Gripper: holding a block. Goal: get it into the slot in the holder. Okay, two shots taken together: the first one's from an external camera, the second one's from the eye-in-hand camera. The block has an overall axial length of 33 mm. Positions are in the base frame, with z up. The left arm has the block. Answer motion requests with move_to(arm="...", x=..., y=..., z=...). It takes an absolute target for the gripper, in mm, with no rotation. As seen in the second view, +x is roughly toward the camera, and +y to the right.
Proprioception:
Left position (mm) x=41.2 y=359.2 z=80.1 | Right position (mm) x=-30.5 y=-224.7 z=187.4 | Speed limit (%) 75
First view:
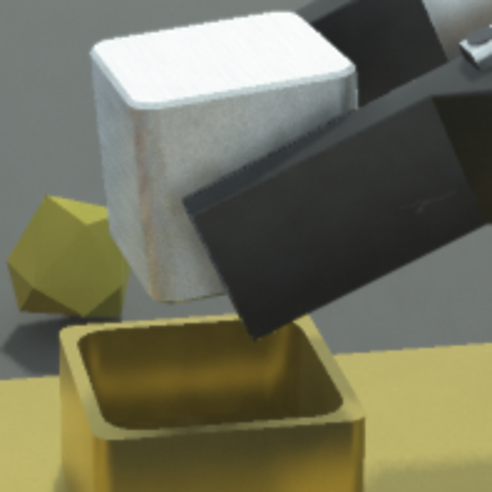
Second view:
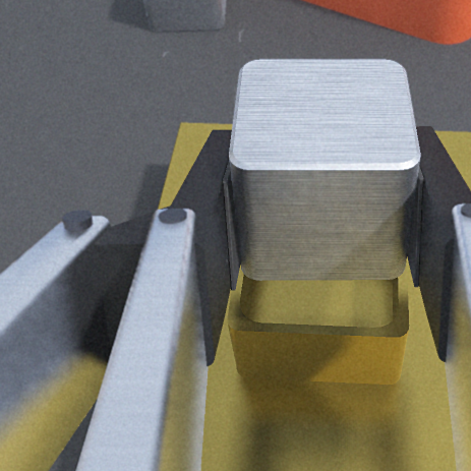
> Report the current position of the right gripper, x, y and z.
x=-30.5 y=-224.7 z=187.4
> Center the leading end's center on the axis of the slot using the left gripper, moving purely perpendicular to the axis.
move_to(arm="left", x=36.4, y=358.7, z=80.1)
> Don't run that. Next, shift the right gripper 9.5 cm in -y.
move_to(arm="right", x=-30.5, y=-319.7, z=187.4)
